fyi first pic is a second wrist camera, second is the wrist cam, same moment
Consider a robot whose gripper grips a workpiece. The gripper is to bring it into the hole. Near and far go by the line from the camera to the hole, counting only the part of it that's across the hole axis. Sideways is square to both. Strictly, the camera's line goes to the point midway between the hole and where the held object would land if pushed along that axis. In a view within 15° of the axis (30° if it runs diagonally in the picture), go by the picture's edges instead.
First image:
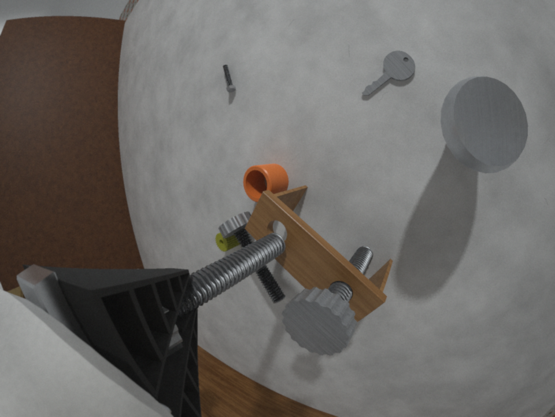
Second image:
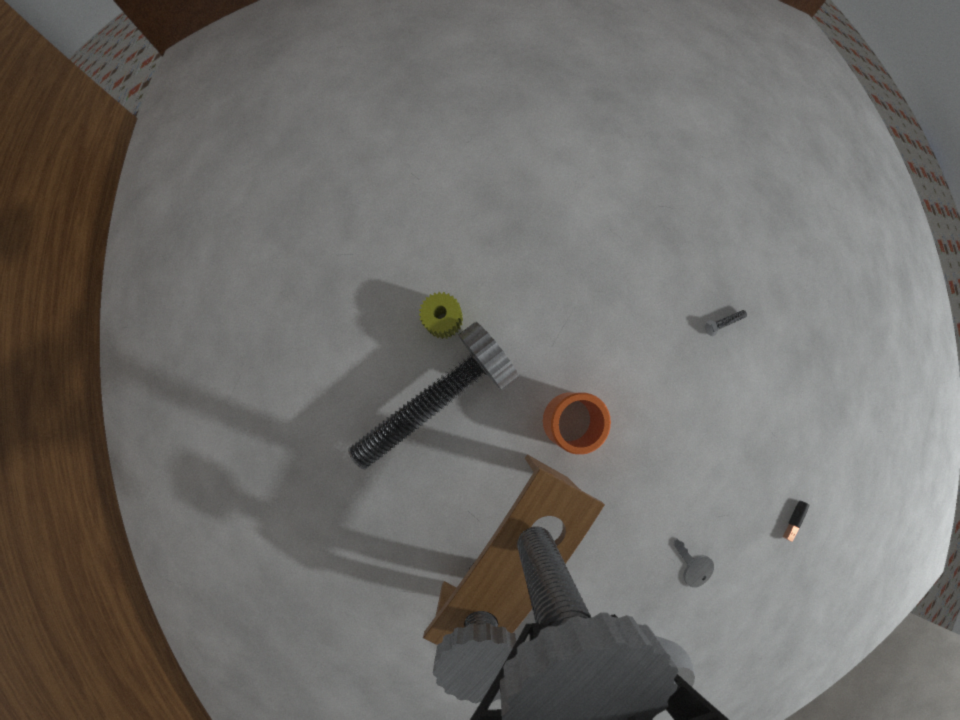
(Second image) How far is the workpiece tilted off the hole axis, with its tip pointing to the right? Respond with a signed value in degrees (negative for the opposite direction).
0

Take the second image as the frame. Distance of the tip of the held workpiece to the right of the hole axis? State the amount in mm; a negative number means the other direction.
-6.8

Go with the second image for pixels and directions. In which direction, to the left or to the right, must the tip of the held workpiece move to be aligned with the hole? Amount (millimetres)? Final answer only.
6.8 mm right

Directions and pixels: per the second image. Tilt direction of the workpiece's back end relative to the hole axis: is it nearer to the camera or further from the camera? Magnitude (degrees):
0°

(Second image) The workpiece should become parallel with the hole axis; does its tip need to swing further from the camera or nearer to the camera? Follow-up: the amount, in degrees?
0°
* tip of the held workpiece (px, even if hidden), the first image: [276, 243]
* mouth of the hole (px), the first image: [276, 232]
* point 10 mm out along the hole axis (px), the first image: [267, 236]
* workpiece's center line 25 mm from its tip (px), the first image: [251, 258]
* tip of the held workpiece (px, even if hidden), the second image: [534, 541]
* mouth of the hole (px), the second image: [547, 532]
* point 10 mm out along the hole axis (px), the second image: [551, 541]
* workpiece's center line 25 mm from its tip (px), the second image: [543, 566]
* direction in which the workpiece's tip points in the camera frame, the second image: [0.00, 0.07, 1.00]
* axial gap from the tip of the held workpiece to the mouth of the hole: 3.9 mm
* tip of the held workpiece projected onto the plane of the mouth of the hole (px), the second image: [533, 538]
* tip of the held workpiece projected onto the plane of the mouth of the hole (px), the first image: [279, 241]
